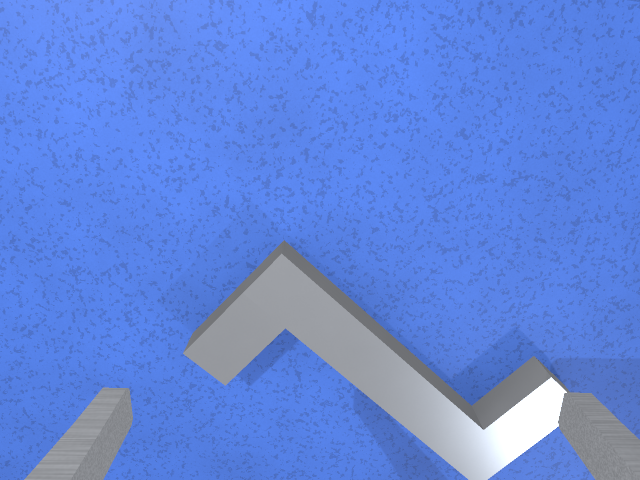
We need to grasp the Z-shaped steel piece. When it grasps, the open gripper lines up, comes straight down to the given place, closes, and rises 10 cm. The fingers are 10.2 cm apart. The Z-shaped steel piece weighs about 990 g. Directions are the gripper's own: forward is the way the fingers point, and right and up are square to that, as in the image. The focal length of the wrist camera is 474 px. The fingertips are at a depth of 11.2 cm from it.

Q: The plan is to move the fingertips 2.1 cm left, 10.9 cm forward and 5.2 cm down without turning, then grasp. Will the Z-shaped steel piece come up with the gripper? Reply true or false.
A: false

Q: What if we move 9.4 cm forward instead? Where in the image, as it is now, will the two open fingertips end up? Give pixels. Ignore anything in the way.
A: (211, 260) and (451, 264)
